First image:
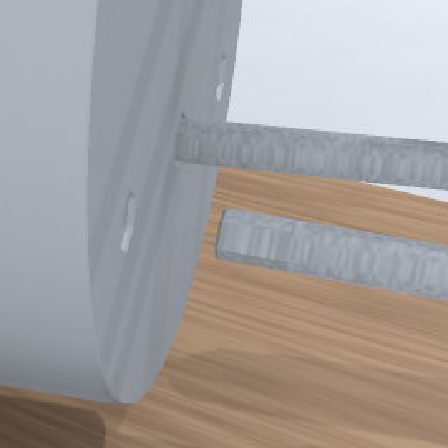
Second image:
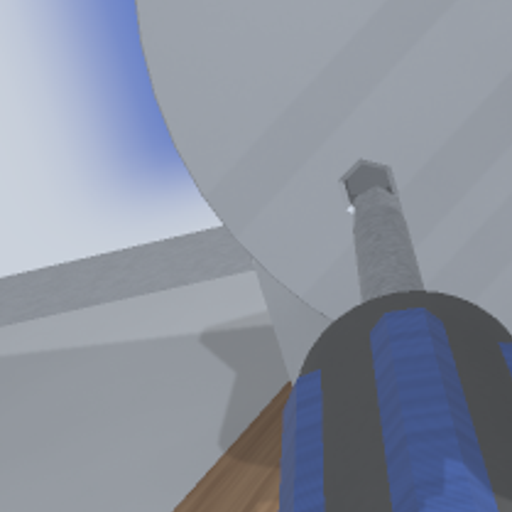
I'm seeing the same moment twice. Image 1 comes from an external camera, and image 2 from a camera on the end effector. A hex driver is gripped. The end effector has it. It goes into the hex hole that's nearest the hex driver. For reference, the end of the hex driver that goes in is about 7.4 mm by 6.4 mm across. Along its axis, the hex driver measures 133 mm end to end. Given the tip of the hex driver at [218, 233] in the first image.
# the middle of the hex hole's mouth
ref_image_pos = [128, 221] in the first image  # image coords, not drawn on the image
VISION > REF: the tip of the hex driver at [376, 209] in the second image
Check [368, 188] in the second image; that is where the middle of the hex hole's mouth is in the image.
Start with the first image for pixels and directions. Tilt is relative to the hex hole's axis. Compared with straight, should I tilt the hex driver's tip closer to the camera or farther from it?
Farther from the camera.
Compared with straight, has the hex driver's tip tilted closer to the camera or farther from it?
Closer to the camera.
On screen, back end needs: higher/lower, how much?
Higher, 3.2°
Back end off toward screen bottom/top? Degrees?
Toward screen bottom, 3.2°
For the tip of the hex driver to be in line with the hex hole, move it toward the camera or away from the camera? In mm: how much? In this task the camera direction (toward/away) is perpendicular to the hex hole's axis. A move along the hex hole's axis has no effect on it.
toward, 1.0 mm
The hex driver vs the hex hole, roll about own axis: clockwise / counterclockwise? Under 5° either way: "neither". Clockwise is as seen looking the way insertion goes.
clockwise
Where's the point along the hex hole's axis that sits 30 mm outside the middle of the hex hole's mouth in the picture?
[346, 247]
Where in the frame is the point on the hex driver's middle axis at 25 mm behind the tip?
[405, 266]
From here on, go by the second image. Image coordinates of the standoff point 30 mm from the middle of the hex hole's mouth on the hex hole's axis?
[371, 238]
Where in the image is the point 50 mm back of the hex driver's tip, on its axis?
[404, 353]
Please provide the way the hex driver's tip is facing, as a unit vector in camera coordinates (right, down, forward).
[-0.07, -0.30, 0.95]
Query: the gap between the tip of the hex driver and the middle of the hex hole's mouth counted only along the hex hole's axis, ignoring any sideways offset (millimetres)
12.7 mm
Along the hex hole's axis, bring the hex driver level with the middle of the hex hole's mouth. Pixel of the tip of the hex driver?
[374, 190]
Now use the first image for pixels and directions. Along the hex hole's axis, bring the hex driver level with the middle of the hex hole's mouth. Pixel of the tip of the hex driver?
[129, 222]
